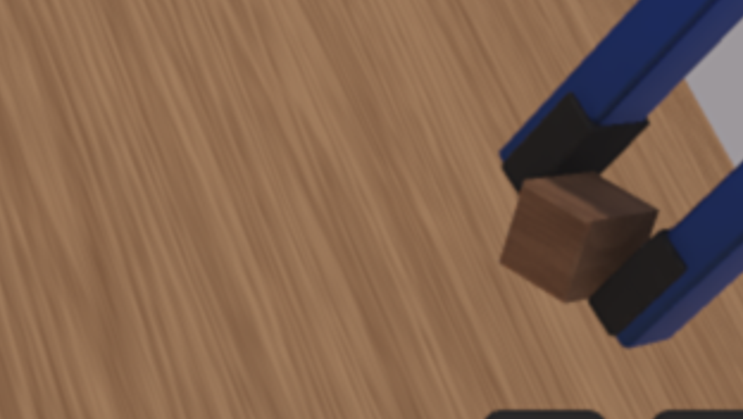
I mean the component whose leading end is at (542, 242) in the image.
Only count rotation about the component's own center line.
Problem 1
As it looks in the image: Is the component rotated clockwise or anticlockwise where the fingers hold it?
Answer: Anticlockwise
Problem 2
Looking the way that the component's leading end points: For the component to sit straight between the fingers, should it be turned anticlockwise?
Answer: Yes
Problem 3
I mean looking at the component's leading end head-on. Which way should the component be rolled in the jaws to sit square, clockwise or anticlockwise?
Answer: Clockwise
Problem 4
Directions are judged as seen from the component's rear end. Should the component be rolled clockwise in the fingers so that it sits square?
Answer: No
